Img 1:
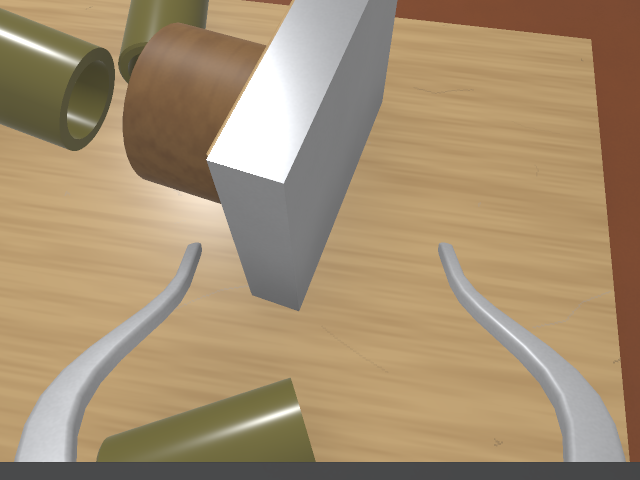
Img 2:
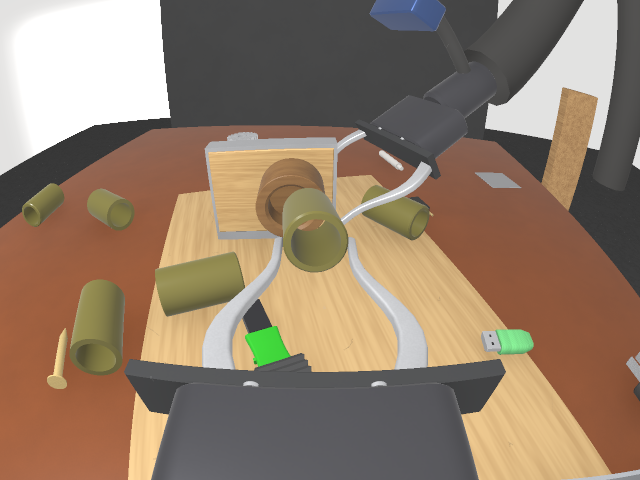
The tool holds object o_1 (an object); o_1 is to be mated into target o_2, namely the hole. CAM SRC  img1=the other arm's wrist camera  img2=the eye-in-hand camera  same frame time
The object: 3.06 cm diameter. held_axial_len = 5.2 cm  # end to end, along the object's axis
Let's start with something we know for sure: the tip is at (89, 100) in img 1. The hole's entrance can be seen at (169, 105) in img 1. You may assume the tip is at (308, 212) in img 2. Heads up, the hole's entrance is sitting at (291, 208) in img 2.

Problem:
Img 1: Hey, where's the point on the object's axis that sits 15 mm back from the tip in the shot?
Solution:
(38, 81)
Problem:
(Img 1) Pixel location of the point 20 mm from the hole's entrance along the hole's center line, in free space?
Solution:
(110, 88)
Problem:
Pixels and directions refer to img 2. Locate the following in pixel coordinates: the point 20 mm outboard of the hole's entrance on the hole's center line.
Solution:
(290, 223)
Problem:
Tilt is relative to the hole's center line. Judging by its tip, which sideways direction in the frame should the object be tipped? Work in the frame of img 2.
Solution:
Right
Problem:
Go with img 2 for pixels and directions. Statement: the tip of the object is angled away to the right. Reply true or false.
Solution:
false
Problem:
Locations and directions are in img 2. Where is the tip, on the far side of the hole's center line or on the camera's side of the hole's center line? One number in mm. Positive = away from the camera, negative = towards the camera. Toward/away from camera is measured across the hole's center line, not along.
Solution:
-6.6
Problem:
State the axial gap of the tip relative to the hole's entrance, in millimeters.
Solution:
18.1
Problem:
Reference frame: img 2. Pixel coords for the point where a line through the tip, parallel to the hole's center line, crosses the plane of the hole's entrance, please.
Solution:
(307, 199)
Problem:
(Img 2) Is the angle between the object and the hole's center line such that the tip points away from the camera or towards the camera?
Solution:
away
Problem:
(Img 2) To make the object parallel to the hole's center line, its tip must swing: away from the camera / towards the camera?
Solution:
towards
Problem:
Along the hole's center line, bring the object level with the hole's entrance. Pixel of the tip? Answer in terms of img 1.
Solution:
(145, 117)
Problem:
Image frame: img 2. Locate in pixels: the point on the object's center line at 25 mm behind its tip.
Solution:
(311, 225)
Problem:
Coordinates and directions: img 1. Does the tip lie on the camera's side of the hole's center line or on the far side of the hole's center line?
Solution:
camera's side
